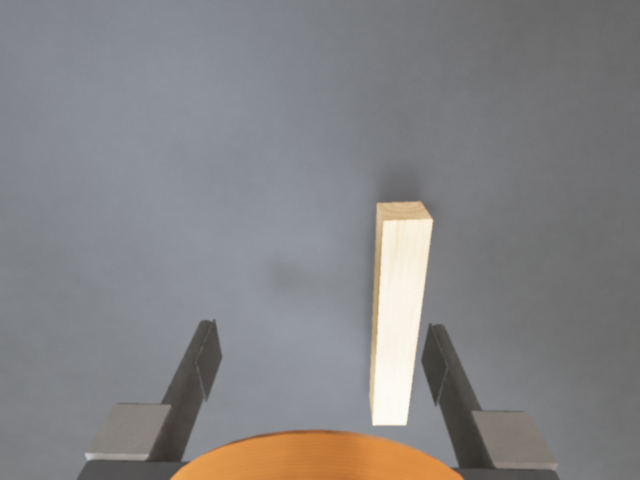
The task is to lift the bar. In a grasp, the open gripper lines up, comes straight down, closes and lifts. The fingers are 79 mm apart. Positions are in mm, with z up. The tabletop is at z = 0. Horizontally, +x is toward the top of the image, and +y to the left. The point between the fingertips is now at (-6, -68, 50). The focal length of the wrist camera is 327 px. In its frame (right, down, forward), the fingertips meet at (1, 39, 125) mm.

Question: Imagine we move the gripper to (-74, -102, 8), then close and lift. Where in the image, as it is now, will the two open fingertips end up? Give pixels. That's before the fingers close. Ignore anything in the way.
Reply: (312, 368) and (444, 371)

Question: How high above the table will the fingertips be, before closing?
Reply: 8 mm

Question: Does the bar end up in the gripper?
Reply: Yes.
